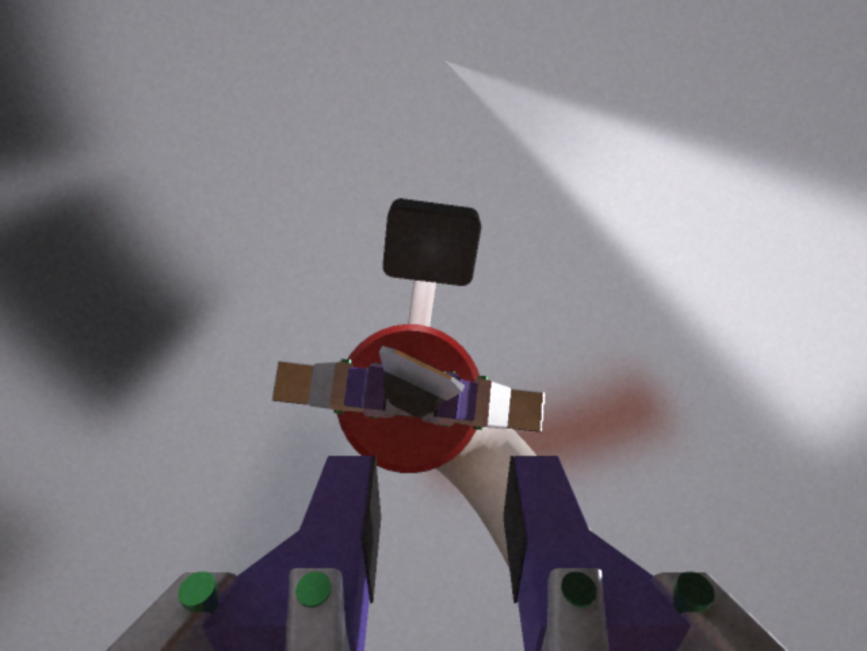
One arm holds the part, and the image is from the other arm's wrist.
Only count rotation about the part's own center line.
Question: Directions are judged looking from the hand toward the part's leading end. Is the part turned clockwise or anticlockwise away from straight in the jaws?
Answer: Anticlockwise
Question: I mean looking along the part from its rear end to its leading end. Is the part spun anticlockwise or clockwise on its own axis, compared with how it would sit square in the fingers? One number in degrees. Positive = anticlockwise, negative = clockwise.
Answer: +19
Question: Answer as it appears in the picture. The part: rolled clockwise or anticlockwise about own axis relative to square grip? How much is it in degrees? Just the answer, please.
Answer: Clockwise, 19 degrees
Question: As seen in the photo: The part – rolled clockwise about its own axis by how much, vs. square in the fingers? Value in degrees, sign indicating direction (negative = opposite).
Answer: +19
